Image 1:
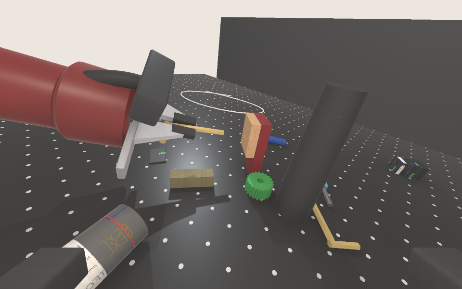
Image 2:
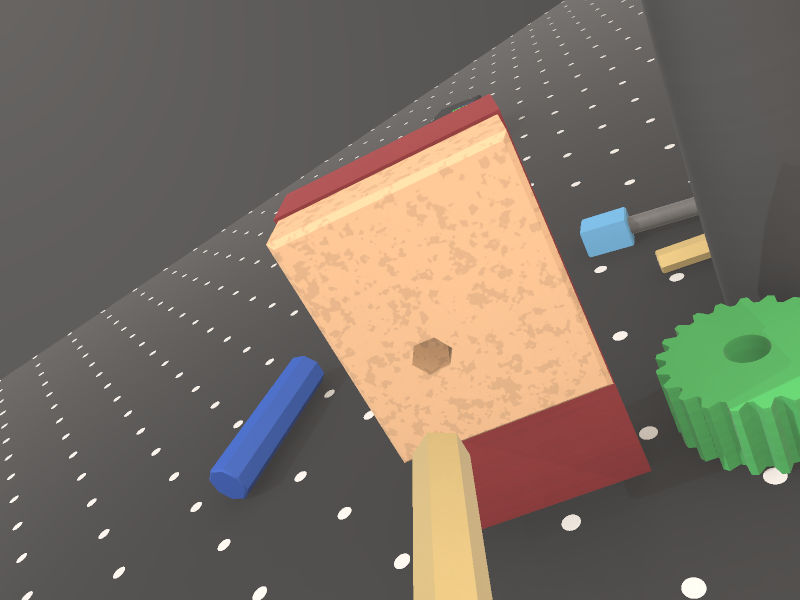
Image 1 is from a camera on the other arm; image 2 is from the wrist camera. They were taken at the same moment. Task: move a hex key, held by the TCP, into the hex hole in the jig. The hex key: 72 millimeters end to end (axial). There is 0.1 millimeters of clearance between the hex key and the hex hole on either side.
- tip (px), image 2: (441, 452)
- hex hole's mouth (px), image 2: (432, 356)

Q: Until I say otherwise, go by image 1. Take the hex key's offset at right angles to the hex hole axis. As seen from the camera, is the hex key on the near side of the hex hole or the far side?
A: near

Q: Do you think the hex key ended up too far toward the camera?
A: Yes
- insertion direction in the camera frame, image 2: [0.01, -0.46, 0.89]
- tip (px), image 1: (223, 132)
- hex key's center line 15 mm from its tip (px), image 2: (448, 539)
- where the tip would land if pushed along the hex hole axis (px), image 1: (245, 134)
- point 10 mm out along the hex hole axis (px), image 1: (236, 135)

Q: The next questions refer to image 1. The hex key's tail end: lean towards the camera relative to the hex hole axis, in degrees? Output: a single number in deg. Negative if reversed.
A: 6.4
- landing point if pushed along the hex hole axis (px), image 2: (433, 332)
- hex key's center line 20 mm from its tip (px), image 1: (207, 130)

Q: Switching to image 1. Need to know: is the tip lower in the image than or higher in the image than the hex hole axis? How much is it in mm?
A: 2.5 mm higher

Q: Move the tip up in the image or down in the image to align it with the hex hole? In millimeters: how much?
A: 2.5 mm down

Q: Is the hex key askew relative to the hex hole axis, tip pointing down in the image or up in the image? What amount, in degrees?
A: 4.8° down
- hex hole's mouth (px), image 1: (244, 135)
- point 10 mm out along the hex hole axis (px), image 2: (434, 393)
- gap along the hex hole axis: 27.9 mm
